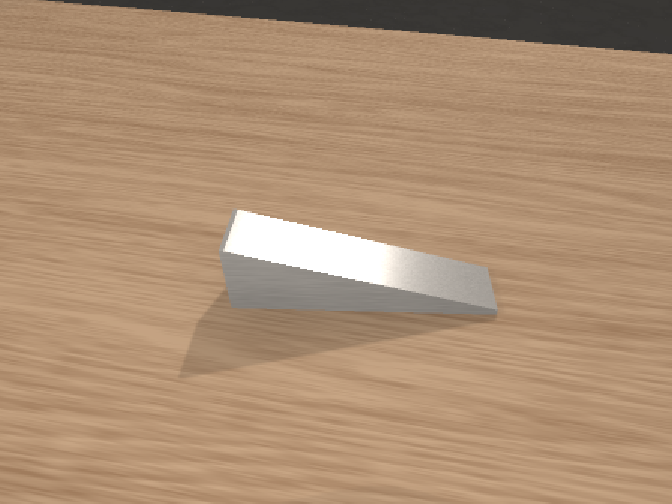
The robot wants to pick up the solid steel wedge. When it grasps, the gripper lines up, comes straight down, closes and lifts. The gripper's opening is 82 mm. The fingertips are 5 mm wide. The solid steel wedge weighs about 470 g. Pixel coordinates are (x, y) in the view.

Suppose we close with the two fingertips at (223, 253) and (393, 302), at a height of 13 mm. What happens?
It slips out as the fingers close.
